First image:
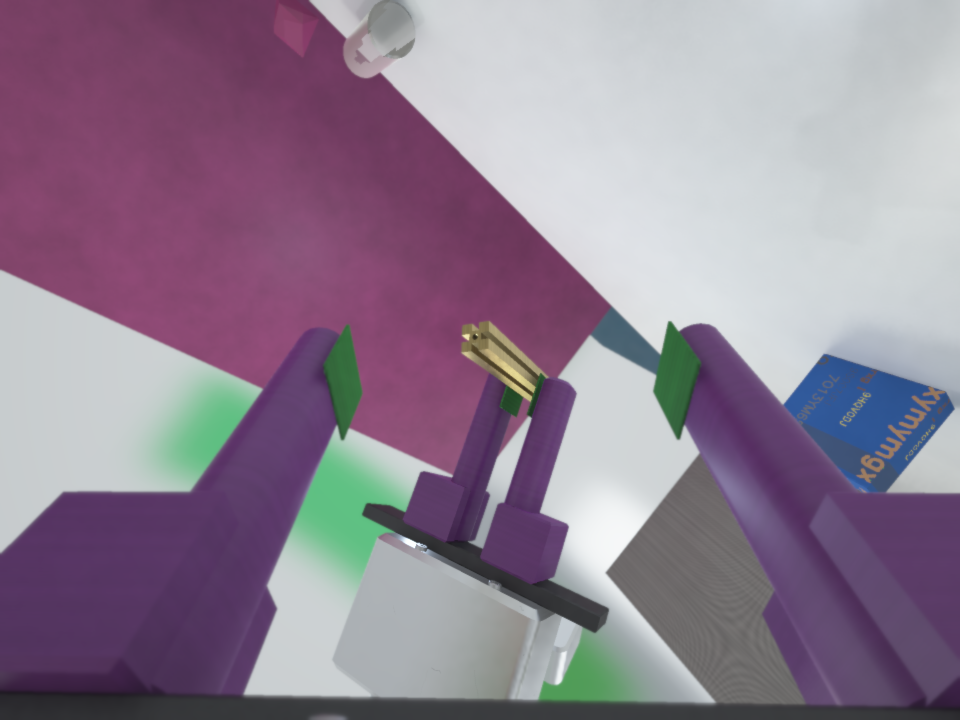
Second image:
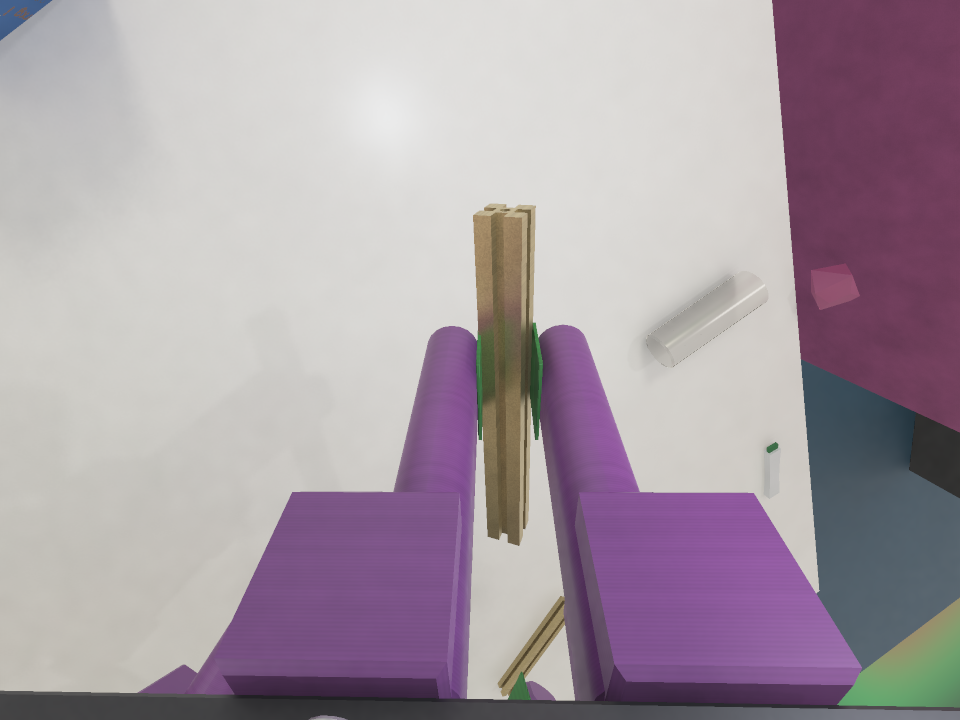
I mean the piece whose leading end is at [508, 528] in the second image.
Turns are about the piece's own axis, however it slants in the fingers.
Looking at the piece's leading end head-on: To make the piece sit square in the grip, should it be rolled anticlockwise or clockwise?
clockwise
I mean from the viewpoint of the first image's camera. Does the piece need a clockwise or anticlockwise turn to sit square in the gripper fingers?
clockwise
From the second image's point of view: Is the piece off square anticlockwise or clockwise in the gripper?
clockwise
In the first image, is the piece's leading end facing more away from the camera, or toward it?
toward
